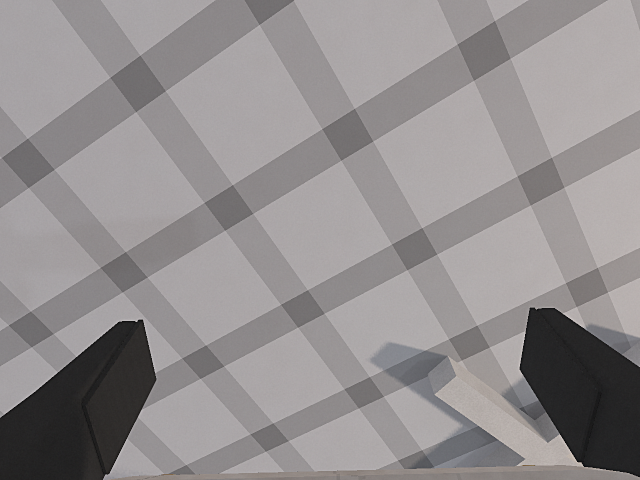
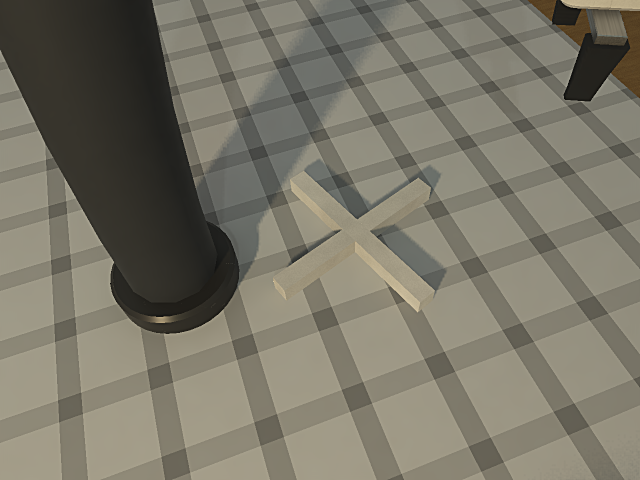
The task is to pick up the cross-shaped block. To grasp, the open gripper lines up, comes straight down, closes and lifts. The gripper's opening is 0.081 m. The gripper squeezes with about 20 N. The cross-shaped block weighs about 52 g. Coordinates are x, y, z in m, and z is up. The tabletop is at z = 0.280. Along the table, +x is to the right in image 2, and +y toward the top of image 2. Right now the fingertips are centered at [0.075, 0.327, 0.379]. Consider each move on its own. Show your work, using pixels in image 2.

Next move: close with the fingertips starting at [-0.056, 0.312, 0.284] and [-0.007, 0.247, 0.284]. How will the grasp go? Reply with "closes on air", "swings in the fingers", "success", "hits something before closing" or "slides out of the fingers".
Open fingertips: [375, 173] and [445, 234]
Their height above the table: 0.004 m
Way in: clear.
The fingers overlap it by 0.011 m from their tips.
Width at the pads: 0.013 m
Once gripped, the pads press on it head-on.
Weight: about 52 g
Center of mass: [356, 235], 0.055 m horizontally from the middle of where it's gripped
The pads can hold that.
Answer: success

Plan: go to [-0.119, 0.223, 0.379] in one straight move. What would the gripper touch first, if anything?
Path of the gripper's tip: [569, 58] to [285, 179]
Height above the table: 0.099 m to 0.099 m
Nothing is in the way.
Answer: Nothing
